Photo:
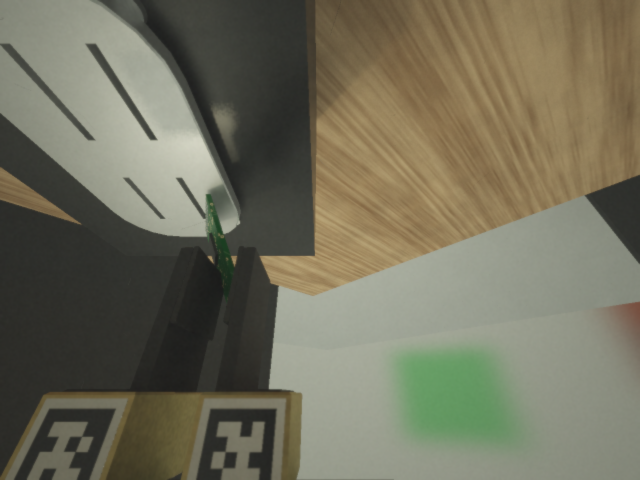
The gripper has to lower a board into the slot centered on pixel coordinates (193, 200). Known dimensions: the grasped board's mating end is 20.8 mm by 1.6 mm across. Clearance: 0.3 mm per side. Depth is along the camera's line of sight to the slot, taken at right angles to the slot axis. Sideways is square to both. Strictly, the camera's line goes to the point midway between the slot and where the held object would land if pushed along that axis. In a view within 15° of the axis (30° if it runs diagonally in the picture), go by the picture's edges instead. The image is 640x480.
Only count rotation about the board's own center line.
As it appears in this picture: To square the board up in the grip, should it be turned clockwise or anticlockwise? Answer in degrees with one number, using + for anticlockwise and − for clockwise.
23
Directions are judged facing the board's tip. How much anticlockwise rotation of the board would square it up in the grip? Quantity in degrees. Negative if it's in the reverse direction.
-23
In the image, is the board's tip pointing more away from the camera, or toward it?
away
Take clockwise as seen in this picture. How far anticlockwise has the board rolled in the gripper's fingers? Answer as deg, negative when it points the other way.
-23
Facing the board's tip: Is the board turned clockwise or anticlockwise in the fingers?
anticlockwise
